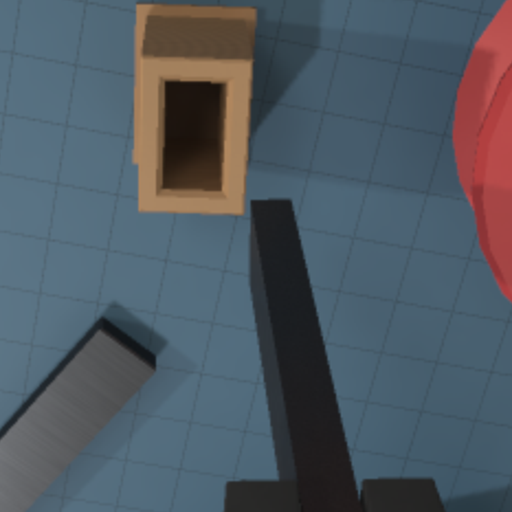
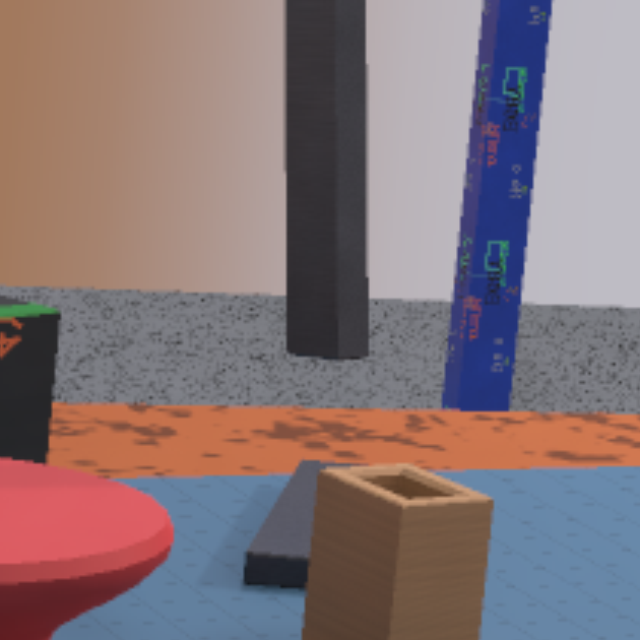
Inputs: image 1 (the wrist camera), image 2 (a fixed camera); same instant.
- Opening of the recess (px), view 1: (194, 138)
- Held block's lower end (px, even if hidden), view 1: (269, 240)
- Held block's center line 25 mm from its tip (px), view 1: (286, 330)
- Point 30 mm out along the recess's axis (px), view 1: (195, 200)
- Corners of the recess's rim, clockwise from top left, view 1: (164, 81), (227, 83), (222, 193), (161, 191)
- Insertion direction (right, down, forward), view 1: [-0.01, -0.42, 0.91]
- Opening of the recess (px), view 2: (406, 483)
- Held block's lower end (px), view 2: (327, 356)
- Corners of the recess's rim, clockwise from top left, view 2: (350, 472), (401, 468), (461, 493), (410, 497)
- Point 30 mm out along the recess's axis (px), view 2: (423, 311)
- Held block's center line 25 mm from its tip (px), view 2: (326, 210)
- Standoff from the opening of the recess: 20.6 mm
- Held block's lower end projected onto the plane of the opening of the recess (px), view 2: (315, 474)
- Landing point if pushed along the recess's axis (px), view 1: (262, 195)

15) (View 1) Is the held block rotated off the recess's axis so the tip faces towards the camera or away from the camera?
Towards

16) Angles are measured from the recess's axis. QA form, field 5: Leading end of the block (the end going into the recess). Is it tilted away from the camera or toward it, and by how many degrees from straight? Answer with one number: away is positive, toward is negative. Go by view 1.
-8°

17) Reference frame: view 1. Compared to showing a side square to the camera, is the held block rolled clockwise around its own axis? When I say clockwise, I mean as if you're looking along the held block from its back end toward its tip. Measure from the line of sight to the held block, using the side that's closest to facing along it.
Yes

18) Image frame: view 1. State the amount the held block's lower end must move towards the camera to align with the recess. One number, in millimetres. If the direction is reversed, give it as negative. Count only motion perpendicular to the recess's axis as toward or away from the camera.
+11.0

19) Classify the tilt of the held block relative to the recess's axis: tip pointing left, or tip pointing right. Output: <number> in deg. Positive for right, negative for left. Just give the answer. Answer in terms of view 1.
-1
